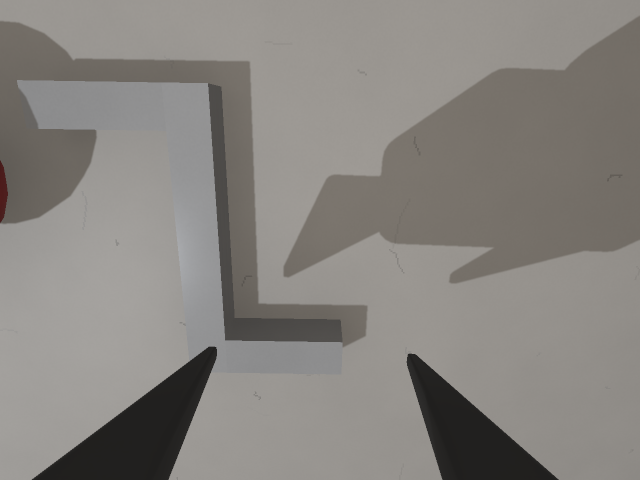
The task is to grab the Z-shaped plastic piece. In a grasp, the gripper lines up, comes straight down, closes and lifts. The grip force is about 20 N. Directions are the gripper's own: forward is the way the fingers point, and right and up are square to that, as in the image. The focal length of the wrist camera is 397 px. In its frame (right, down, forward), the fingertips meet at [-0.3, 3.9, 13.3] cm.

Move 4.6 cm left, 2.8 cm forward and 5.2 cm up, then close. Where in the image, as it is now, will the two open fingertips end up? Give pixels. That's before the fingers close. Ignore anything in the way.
[102, 177] and [280, 184]

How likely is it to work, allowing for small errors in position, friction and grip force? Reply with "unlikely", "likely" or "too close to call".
likely

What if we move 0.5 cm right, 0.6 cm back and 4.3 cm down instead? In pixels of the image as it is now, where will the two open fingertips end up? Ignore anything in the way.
[230, 467] and [411, 473]

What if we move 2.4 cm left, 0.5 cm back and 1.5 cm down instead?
[141, 395] and [333, 402]

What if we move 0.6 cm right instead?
[235, 352] and [425, 359]

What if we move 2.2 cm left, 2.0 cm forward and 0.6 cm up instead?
[169, 304] and [339, 310]

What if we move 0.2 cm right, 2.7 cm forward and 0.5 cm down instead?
[237, 323] and [395, 329]

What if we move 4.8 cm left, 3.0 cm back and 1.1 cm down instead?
[13, 445] and [250, 453]
